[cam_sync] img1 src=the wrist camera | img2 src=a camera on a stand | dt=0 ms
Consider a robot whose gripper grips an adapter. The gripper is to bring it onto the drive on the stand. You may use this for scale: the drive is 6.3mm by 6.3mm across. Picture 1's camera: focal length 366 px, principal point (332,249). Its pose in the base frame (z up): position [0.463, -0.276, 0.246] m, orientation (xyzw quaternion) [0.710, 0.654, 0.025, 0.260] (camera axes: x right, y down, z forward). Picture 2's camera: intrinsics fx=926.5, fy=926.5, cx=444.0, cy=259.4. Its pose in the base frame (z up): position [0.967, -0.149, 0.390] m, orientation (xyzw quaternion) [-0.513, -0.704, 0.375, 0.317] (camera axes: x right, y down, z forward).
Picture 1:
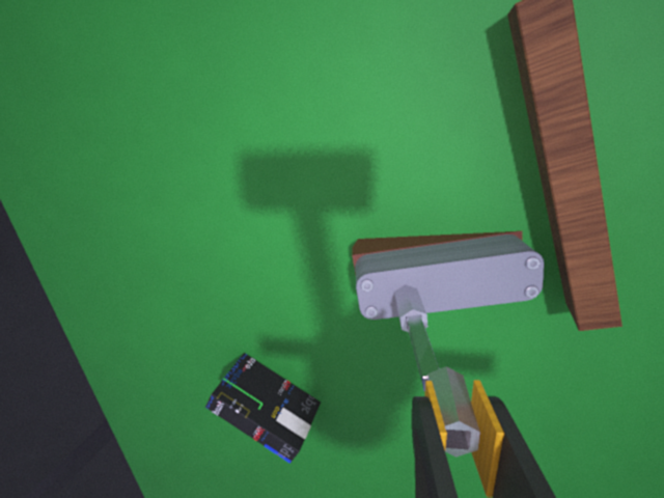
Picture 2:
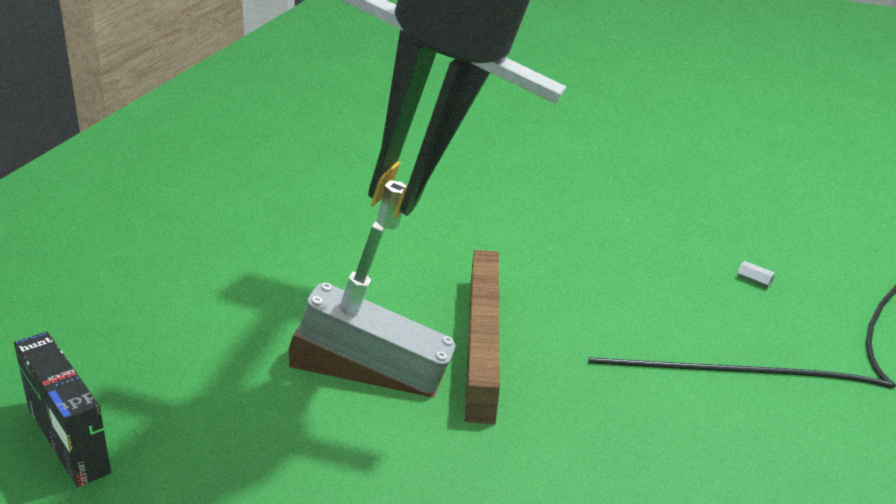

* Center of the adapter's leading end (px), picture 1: (444,381)
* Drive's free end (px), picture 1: (432,383)
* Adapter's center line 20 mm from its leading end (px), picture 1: (455,431)
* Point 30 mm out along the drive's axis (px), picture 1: (457,466)
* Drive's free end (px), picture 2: (379,225)
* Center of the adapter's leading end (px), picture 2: (387,223)
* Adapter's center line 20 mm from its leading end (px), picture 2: (395,191)
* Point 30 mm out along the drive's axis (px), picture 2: (395,179)
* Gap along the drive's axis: 1.9 mm
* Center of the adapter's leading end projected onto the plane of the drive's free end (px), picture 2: (386,226)
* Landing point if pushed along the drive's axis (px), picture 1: (443,377)
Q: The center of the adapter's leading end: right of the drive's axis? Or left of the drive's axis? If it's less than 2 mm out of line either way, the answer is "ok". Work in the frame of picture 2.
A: Right
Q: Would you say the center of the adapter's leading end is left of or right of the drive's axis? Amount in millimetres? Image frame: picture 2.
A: Right, 3.9 mm
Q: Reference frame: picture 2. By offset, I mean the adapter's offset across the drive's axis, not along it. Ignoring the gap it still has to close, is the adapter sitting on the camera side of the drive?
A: No
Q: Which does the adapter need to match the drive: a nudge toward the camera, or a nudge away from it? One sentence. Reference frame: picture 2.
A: It needs a nudge toward the camera.
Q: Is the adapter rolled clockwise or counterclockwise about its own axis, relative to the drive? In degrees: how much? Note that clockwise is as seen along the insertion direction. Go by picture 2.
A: Clockwise, 7°
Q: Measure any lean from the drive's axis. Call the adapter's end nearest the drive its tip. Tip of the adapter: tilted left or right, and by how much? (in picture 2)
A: Right by 5°
